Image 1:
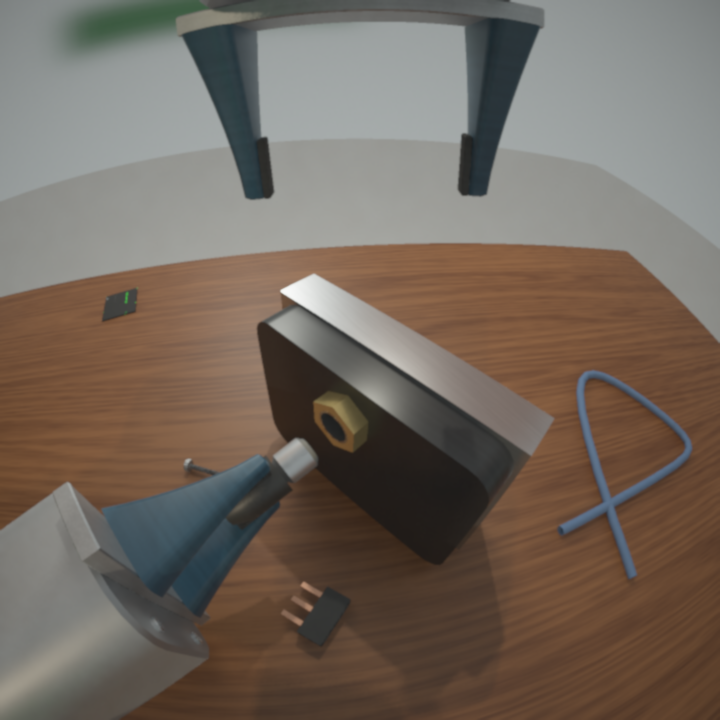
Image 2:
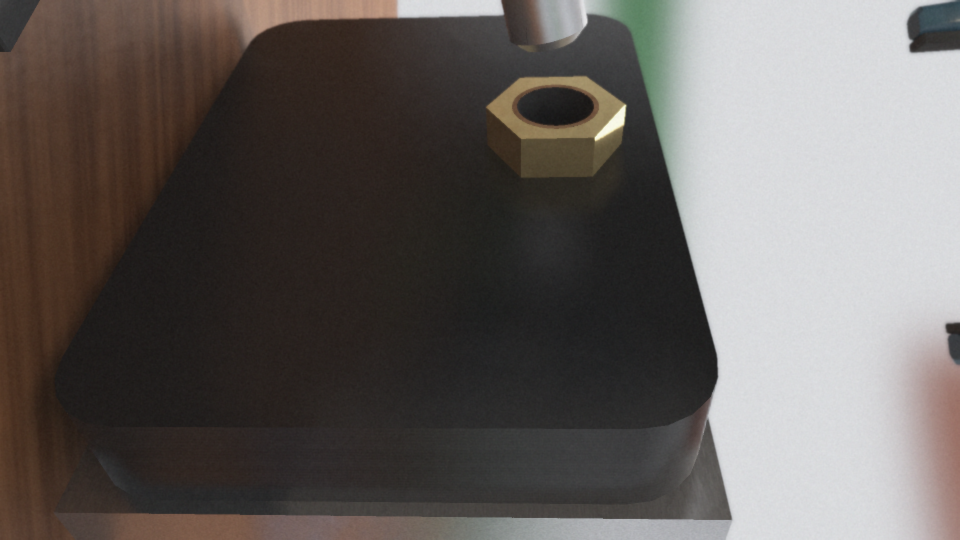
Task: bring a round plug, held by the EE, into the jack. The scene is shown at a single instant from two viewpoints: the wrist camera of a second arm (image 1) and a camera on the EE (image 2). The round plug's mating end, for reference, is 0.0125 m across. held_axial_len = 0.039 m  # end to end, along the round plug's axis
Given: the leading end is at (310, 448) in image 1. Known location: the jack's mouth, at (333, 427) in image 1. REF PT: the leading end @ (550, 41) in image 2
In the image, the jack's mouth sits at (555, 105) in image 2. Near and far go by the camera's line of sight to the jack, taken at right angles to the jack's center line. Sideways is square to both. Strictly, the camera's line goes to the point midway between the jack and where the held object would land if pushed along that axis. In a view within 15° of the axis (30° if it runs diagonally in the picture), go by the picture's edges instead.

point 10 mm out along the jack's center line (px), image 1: (313, 443)
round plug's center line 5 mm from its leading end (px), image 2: (543, 9)
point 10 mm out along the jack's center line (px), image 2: (557, 50)
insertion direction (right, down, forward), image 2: [0.04, 0.74, 0.67]
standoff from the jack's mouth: 12 mm
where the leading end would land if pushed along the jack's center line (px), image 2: (548, 107)
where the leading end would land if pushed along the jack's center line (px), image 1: (334, 430)

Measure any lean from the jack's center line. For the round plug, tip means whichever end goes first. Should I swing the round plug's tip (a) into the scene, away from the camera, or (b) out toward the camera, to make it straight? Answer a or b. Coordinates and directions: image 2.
a

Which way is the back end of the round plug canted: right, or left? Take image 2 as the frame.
It's canted left.

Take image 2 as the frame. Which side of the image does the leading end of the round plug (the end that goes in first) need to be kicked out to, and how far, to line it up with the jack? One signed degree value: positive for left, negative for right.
12°

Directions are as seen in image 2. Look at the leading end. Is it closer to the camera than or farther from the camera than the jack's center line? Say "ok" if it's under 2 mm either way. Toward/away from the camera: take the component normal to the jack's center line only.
ok

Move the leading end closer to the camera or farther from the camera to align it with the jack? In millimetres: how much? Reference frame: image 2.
1 mm farther
